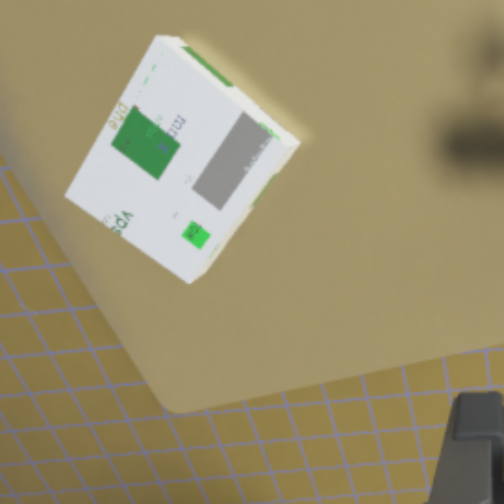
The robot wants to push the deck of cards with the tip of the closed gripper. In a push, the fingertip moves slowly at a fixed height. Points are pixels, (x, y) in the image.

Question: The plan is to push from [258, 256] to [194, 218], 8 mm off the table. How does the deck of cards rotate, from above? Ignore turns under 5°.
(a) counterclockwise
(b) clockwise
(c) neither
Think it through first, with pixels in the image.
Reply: In the image, it goes mostly left.
The center of mass is at [184, 168].
The push's line passes below the center of mass.
Pushing left, below the center of mass, turns it clockwise.
Answer: b
